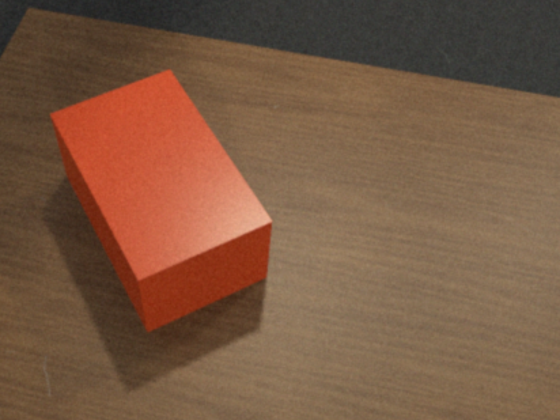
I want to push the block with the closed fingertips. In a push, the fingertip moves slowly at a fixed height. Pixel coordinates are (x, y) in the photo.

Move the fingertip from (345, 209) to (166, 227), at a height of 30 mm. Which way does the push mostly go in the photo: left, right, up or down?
left

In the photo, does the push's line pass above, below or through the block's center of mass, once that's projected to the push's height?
Below it

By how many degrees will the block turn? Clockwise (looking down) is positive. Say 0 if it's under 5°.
37
